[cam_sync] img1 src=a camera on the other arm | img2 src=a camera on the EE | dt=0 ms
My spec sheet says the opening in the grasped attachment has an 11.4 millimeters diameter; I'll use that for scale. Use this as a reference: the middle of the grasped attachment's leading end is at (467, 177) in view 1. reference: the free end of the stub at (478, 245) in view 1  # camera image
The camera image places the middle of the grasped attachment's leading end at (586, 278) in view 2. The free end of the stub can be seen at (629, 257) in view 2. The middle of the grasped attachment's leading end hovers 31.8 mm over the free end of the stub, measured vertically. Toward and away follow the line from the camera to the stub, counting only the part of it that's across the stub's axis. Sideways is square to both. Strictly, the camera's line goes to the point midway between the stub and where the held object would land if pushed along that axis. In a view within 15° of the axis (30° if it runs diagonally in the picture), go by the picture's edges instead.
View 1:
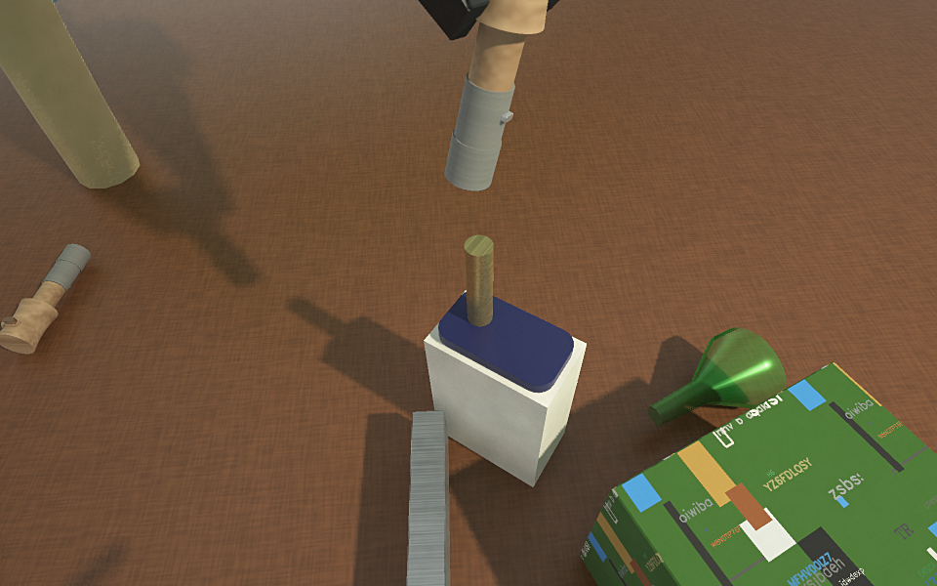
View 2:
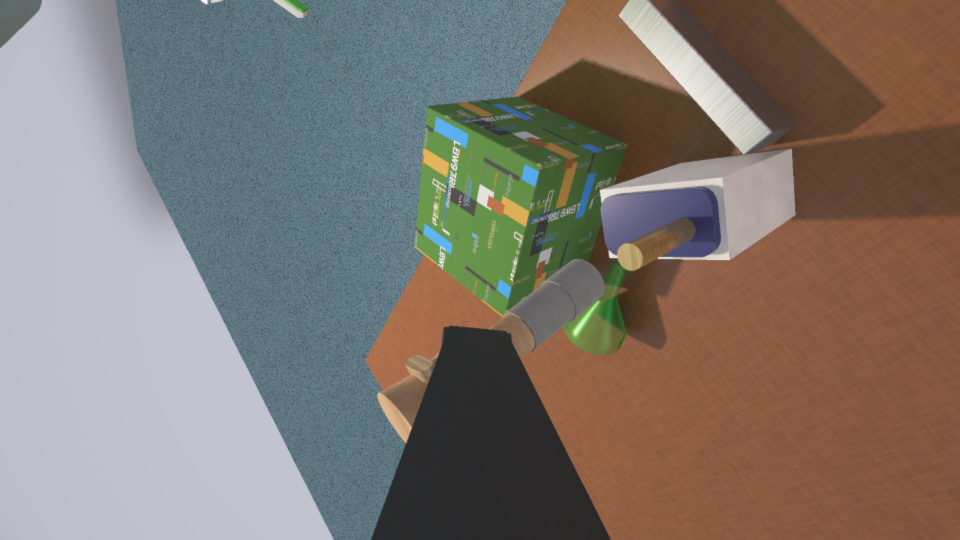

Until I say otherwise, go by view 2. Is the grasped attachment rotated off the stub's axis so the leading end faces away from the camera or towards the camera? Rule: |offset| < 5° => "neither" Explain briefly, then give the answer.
If it were straight, the grasped attachment would be seen about 41° from end-on
It's seen about 53° from end-on
Its back end leans 53 - 41 = 12° away from the camera, so its leading end points towards the camera
=> towards
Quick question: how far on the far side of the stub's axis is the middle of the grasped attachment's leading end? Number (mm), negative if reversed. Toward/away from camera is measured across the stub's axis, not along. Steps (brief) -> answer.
View 2: leading end at (586, 278), stub at (629, 257)
View 1: leading end at (467, 177), stub at (478, 245)
Let g be the gap along the axis, d the offset away from view 2's camera, and s the offset downward in view 2
s ≈ -0.3 mm
In view 2 it looks 15.8 mm out along the axis: 0.58 g + 0.82 d = 15.8
In view 1 it looks 22.1 mm out along the axis: 0.69 g - 0.1 d + 0.71 s = 22.1
Solving: g = 31.9 mm, d = -3.3 mm
=> -3.3
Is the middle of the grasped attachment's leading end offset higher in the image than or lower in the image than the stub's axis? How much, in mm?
0.3 mm higher
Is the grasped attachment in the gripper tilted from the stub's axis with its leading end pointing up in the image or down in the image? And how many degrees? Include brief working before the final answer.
Leading end at (586, 278)
50 mm back along its center line: (478, 364)
If it were straight, that would be at (479, 333)
The difference has a component of 28.1 px down in the image
At about 3.55 px/mm, that's 28.1 / 3.55 = 7.9 mm
Its back end leans asin(7.9 / 50) = 9° that way, so its leading end points up in the image
=> 9° up
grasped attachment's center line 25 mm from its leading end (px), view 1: (484, 106)
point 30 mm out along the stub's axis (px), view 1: (477, 182)
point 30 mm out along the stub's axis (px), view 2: (583, 280)
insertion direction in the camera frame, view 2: [0.73, -0.29, 0.62]
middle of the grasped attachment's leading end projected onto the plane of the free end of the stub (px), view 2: (635, 253)
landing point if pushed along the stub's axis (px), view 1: (470, 245)
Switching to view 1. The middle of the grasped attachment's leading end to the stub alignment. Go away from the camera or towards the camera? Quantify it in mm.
0.2 mm towards
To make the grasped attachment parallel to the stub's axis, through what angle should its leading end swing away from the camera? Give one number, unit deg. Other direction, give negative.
7
